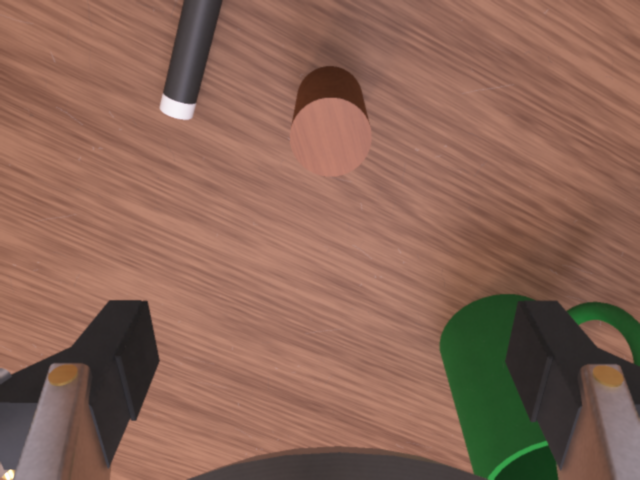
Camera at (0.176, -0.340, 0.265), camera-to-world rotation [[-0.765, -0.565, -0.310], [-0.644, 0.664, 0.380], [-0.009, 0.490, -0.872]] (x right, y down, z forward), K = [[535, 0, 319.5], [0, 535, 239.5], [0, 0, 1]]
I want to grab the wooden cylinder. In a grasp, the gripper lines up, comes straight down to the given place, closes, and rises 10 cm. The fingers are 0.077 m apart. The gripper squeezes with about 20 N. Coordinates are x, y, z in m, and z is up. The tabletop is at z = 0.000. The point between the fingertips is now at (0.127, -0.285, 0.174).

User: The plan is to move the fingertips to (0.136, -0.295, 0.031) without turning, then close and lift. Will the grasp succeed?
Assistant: Yes.
